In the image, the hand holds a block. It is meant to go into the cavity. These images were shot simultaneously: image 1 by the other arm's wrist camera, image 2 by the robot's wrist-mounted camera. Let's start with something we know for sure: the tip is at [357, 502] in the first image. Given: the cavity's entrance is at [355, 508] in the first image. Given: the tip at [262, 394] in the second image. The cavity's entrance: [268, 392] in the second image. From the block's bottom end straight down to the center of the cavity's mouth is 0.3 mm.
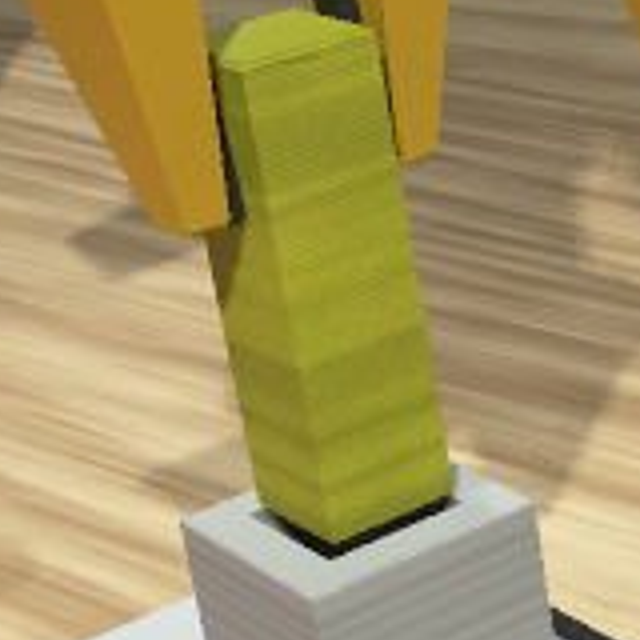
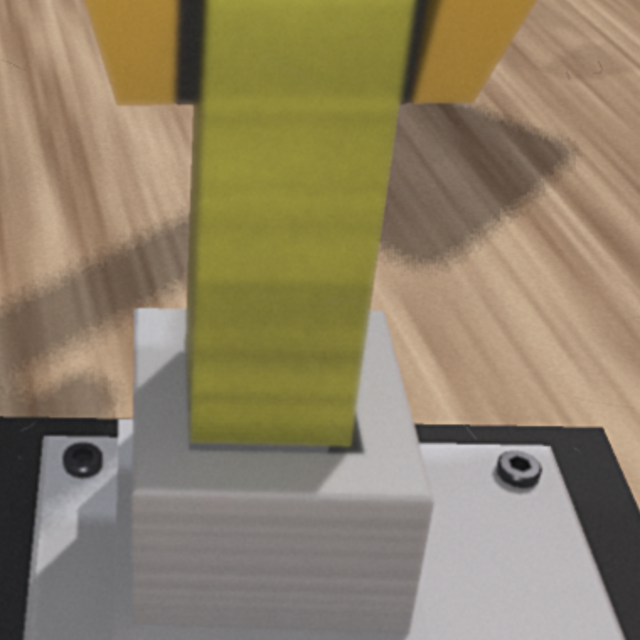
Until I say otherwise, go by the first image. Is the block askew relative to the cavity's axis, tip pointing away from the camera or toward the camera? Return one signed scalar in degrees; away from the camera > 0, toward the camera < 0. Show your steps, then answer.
If it were straight, the block would be seen about 65° from end-on
It's seen about 65° from end-on
Its top leans 65 - 65 = 0°
So: 0

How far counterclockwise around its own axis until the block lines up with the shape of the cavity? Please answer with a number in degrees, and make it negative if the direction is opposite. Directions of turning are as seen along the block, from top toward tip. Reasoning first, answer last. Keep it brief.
Across its tip, its midline runs from [302, 526] to [410, 479]
Matched to the cavity, that would run from [302, 526] to [411, 479]
So it's rolled about 0°
So: 0

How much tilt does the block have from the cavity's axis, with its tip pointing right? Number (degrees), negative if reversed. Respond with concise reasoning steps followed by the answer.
Tip at [357, 502]
50 mm back along its center line: [273, 59]
If it were straight, that would be at [278, 59]
The difference has a component of 5.0 px left
At about 10.1 px/mm, that's 5.0 / 10.1 = 0.5 mm
Its top leans asin(0.5 / 50) = 1° that way, so its tip points right
So: 1

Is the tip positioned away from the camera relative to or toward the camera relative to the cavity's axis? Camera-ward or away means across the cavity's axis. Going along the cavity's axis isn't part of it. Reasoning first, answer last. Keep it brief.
The first image: tip at [357, 502], cavity at [355, 508]
The second image: tip at [262, 394], cavity at [268, 392]
Let g be the gap along the axis, d the offset away from the first image's camera, and s the offset to the right in the first image
s ≈ 0.3 mm
In the first image it looks 0.6 mm out along the axis: 0.9 g + 0.43 d = 0.6
In the second image it looks -0.2 mm out along the axis: 0.74 g - 0.63 d + 0.23 s = -0.2
Solving: g = 0.3 mm, d = 0.8 mm
So: away
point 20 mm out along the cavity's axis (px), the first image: [324, 339]
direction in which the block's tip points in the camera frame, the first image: [0.10, 0.92, 0.38]
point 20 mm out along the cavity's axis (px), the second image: [281, 234]
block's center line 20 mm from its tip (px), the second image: [276, 236]
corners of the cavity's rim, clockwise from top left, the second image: [184, 338], [341, 340], [364, 454], [189, 450]
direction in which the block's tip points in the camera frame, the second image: [0.04, 0.83, 0.55]
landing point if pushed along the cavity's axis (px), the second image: [262, 396]
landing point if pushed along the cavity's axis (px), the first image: [357, 505]

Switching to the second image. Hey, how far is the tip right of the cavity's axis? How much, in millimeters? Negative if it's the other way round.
-0.6

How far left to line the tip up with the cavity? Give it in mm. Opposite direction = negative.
-0.6
